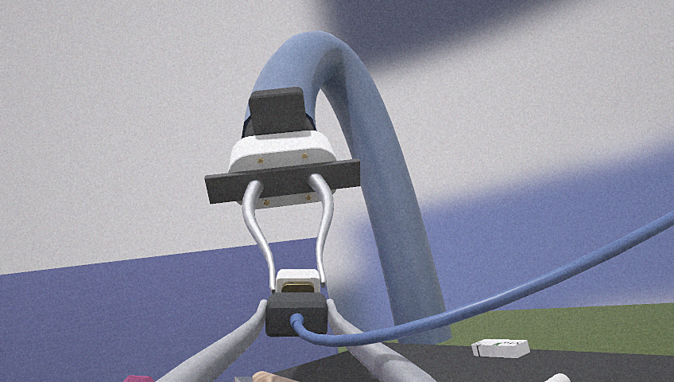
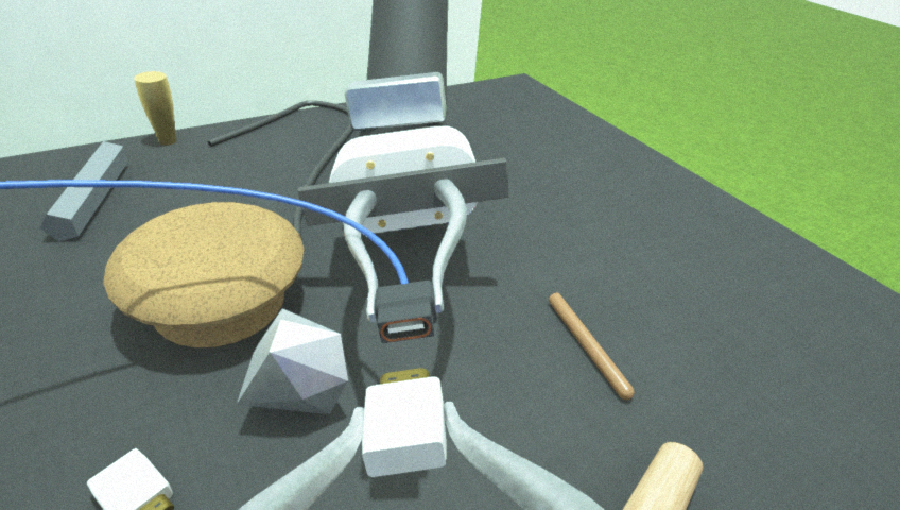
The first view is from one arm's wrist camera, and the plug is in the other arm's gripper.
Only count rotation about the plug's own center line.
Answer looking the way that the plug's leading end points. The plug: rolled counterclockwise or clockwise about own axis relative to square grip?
Counterclockwise
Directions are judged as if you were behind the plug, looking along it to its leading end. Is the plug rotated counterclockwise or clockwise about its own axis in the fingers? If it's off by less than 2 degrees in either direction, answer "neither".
Counterclockwise
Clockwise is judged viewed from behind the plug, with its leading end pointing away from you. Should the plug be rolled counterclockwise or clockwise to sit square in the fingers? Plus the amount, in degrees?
Clockwise, 8 degrees
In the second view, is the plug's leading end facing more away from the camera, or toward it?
Away
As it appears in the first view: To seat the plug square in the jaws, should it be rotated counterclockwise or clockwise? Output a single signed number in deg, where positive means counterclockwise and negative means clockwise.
+8
